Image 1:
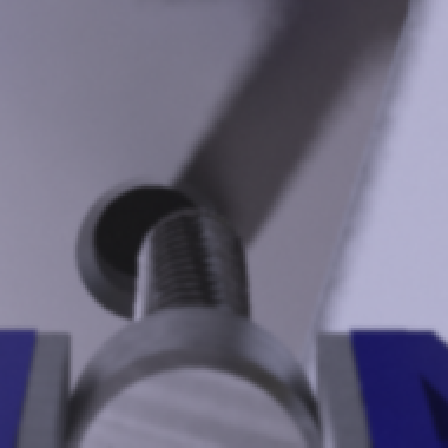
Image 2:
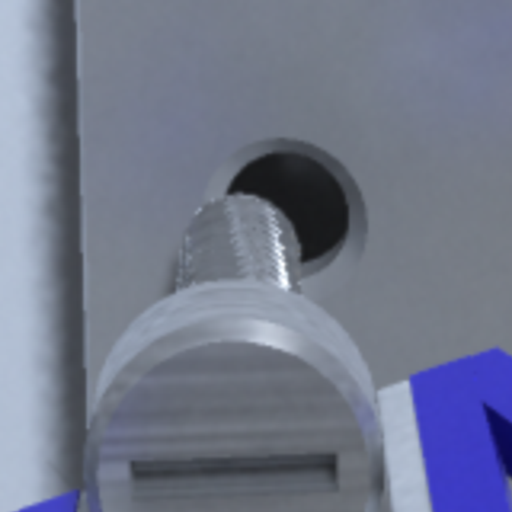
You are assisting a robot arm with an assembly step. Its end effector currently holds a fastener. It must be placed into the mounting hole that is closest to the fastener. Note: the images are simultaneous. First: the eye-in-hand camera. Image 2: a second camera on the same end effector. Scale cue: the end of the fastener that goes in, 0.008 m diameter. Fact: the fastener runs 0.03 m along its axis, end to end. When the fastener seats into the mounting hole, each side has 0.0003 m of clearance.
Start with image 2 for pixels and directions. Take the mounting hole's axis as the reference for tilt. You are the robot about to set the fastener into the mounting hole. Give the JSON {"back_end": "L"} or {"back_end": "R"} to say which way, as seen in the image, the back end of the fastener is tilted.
{"back_end": "R"}

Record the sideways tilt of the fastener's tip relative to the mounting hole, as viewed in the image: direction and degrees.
Left, 6.4°

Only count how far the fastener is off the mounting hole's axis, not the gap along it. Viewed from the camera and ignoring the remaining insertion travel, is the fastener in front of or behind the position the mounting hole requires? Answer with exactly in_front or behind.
behind

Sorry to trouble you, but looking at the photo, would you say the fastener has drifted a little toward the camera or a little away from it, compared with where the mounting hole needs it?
away
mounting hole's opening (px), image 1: (150, 248)
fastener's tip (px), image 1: (193, 258)
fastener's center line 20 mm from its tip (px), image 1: (193, 399)
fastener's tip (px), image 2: (239, 251)
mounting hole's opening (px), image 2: (283, 222)
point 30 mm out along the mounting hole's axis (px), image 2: (226, 425)
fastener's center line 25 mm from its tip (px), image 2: (234, 430)
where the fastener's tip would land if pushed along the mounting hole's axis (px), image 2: (243, 238)
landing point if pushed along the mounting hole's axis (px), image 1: (190, 243)
